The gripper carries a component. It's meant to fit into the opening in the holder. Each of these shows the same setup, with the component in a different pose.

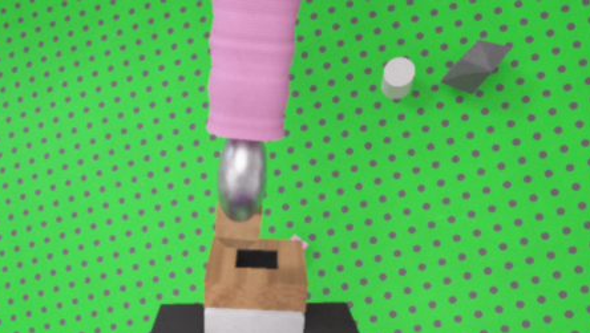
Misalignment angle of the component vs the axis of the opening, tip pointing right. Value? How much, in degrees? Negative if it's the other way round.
-3.3
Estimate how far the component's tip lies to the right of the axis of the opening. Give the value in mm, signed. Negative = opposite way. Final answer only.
-4.2
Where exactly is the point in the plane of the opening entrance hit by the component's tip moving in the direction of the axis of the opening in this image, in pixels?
(236, 278)
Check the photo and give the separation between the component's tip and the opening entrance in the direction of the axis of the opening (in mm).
7.5

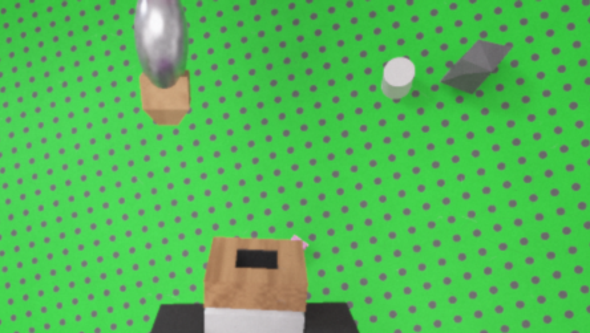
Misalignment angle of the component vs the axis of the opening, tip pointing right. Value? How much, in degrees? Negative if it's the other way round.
1.3
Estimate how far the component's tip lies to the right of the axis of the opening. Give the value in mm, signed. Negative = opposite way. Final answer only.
-17.3
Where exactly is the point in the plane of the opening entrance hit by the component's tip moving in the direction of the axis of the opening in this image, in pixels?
(176, 254)
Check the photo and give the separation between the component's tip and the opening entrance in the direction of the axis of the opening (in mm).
27.3
